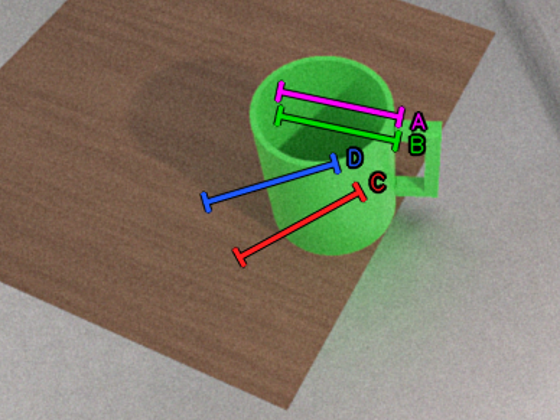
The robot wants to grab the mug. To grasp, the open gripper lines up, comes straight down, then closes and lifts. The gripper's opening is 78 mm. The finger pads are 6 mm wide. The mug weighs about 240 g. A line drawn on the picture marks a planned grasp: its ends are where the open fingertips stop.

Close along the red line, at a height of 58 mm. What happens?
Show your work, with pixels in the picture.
Open fingertips: (239, 257) and (359, 191)
Way in: a finger hits the mug at (358, 155).
Answer: A finger hits the mug on the way in.
